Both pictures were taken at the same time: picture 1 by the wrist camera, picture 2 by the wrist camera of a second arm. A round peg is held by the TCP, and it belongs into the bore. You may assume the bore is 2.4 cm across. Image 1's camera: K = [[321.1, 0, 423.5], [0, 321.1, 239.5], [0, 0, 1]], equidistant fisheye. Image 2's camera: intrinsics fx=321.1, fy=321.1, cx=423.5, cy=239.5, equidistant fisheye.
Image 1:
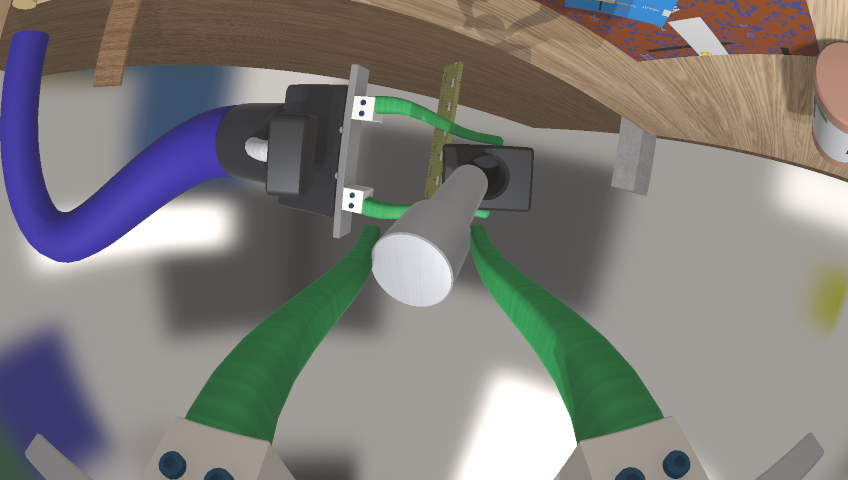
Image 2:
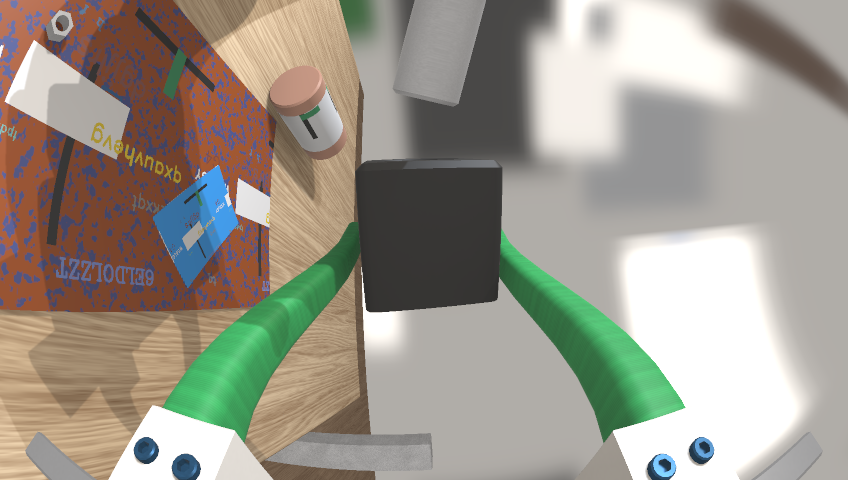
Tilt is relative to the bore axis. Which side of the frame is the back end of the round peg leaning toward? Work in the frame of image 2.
Right
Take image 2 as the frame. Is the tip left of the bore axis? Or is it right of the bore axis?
right
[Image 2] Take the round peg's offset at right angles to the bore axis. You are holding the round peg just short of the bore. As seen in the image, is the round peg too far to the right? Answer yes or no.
Yes
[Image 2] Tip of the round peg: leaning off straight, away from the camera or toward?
Away
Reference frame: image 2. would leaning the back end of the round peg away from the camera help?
yes
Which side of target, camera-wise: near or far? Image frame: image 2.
Near.
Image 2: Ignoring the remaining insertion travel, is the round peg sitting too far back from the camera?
No.
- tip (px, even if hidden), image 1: (469, 182)
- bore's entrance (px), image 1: (486, 176)
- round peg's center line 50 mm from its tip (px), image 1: (442, 222)
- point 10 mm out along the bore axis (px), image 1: (487, 178)
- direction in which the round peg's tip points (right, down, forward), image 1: [0.33, -0.48, 0.81]
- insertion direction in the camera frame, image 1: [0.12, -0.28, 0.95]
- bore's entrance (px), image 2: (416, 159)
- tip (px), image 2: (424, 99)
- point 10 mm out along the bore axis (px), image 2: (415, 129)
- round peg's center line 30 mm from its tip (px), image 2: (448, 6)
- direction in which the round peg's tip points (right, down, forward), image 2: [-0.23, 0.87, 0.43]
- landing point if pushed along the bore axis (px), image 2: (426, 159)
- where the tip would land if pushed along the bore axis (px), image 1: (469, 178)
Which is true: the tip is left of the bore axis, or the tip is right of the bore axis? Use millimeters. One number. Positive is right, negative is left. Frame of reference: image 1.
-10
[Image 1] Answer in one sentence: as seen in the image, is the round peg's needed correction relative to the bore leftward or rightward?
Its needed correction is rightward.
